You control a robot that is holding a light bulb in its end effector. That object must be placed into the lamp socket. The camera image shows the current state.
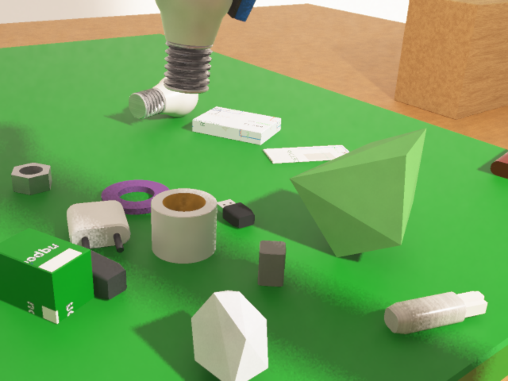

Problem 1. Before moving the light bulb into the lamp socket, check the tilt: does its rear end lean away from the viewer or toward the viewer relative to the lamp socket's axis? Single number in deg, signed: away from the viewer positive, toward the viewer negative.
2
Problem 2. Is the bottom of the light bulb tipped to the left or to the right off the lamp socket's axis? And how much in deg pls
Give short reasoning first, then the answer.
Bottom at [186, 88]
30 mm back along its center line: [190, 33]
If it were straight, that would be at [186, 33]
The difference has a component of 3.9 px to the right
At about 1.88 px/mm, that's 3.9 / 1.88 = 2.1 mm
Its rear end leans asin(2.1 / 30) = 4° that way, so its bottom points to the left
=> 4 degrees left
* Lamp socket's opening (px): [184, 201]
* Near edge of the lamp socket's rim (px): [184, 211]
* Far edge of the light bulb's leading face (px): [186, 83]
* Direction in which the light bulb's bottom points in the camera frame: [-0.11, 0.92, 0.39]
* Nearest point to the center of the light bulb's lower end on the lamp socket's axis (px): [184, 86]
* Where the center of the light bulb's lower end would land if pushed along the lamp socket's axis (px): [185, 203]
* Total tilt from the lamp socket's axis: 4 degrees
